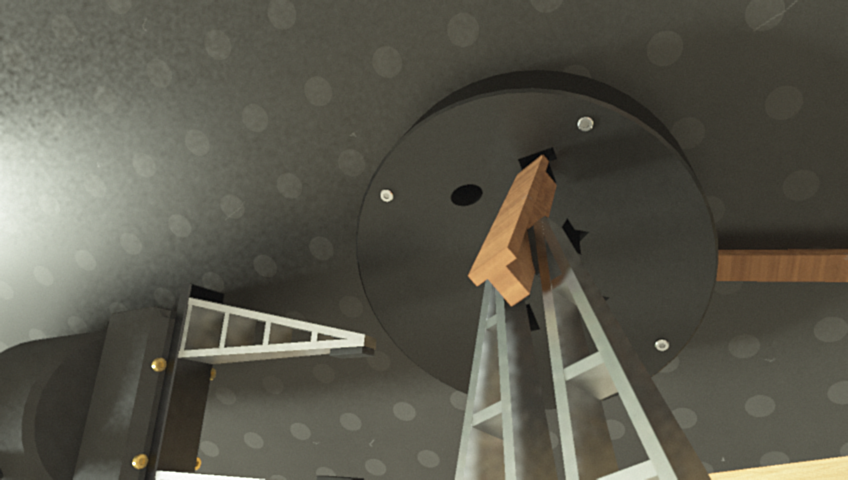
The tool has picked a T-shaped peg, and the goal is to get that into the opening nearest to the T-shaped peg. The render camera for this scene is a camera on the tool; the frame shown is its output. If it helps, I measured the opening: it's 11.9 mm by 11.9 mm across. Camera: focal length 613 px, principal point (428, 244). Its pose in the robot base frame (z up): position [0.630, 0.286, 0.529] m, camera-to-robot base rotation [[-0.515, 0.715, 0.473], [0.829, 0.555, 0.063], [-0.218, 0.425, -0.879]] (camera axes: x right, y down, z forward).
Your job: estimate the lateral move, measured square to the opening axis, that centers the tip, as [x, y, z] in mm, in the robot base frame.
[-1.0, -0.6, 0.0]
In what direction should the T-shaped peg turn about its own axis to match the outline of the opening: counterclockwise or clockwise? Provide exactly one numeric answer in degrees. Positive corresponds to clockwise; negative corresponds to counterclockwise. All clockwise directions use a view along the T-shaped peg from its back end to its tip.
+19
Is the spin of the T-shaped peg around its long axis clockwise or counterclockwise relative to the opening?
counterclockwise
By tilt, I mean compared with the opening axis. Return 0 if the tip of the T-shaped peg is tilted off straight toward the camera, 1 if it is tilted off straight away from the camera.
1
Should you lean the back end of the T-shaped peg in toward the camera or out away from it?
away
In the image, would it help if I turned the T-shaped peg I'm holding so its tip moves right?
No
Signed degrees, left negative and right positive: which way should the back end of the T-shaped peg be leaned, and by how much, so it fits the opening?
+3°
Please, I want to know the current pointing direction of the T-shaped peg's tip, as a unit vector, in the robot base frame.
[0.04, 0.07, -1.00]
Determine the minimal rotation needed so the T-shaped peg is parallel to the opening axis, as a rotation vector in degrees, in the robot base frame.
[-4, 2, 0]
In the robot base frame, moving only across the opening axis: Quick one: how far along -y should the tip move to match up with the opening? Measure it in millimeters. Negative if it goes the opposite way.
+1
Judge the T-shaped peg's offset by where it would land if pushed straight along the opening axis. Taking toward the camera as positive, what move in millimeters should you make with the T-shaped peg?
1 mm
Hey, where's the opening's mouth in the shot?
(541, 169)
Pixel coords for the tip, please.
(540, 177)
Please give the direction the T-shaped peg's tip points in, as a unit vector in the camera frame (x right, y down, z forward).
[0.26, -0.36, 0.90]
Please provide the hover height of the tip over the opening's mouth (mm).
4 mm
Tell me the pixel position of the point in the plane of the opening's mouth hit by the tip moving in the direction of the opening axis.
(541, 173)
